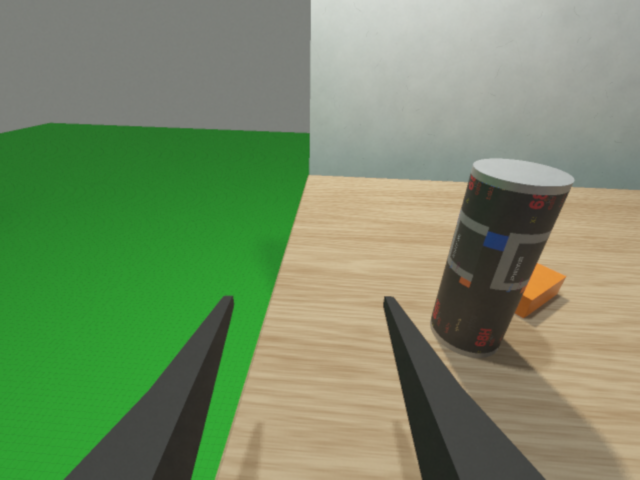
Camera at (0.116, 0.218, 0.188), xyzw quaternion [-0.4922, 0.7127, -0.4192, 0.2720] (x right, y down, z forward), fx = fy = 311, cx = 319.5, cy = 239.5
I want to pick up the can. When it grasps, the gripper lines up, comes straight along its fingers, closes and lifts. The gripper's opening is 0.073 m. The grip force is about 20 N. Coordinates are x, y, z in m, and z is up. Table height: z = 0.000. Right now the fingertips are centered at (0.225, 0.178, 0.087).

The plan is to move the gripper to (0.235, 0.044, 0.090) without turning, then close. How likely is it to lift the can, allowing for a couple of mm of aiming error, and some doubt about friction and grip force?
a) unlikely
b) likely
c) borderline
c
